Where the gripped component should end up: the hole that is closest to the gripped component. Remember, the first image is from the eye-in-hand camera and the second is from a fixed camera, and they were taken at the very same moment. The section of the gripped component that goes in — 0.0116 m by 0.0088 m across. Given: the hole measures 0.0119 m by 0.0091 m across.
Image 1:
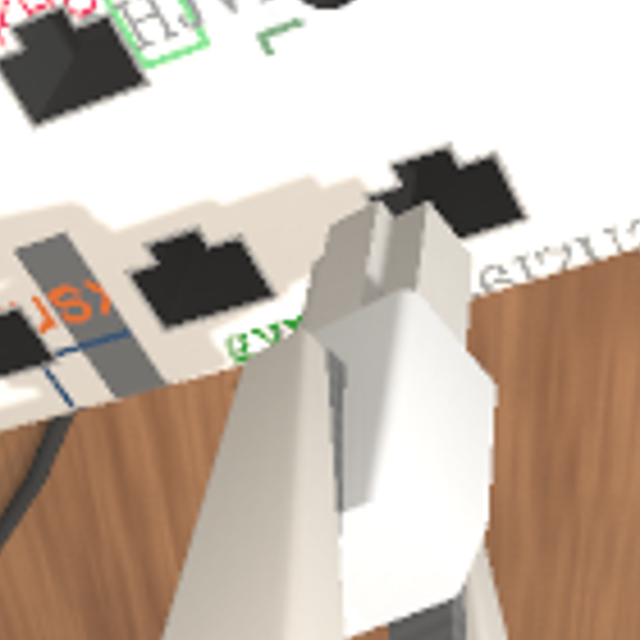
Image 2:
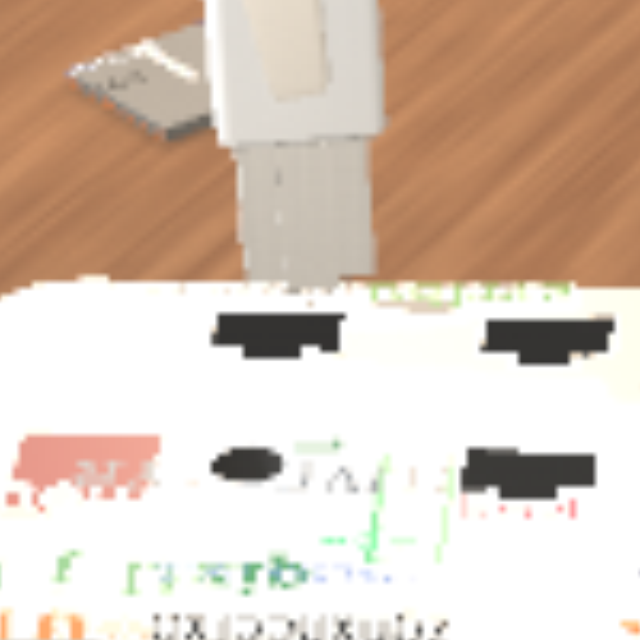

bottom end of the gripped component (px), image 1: [393, 257]
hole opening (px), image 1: [446, 207]
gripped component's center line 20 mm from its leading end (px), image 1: [368, 419]
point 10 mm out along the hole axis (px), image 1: [437, 276]
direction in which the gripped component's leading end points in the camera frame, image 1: [0.10, -0.50, 0.86]
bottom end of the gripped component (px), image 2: [308, 264]
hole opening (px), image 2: [277, 331]
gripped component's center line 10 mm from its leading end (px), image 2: [301, 166]
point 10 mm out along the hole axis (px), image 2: [272, 235]
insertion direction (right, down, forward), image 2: [0.02, 0.84, 0.54]
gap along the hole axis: 8.0 mm
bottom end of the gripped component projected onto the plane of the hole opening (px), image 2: [312, 341]
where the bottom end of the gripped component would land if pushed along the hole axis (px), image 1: [403, 203]

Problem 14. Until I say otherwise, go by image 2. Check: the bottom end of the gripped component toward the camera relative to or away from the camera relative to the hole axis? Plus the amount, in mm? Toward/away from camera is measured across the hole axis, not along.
2.2 mm toward

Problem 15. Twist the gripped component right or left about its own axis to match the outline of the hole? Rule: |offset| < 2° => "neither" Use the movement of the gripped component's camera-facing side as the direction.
left

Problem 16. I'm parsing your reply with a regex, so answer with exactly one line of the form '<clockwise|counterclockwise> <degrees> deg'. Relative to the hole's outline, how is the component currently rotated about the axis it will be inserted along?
counterclockwise 10 deg
